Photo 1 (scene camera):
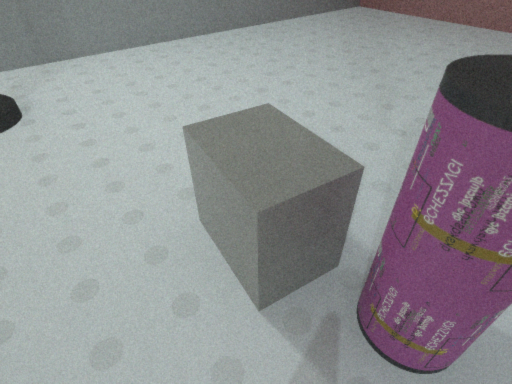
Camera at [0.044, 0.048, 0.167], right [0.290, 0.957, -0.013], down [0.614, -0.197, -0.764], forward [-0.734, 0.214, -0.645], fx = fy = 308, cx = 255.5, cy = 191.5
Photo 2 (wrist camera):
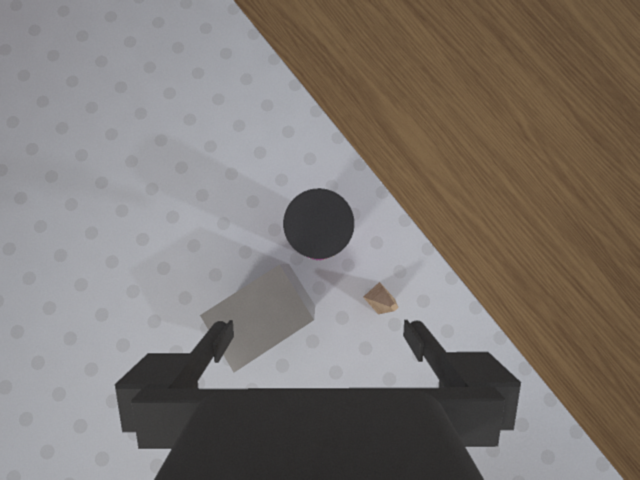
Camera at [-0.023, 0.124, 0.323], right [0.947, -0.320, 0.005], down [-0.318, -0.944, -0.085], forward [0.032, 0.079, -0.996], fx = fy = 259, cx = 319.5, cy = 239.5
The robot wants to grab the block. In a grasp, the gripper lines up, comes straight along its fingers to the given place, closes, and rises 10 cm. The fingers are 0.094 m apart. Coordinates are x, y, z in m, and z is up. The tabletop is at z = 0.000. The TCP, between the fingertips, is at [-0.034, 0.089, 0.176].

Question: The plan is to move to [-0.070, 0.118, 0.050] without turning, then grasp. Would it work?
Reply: No.
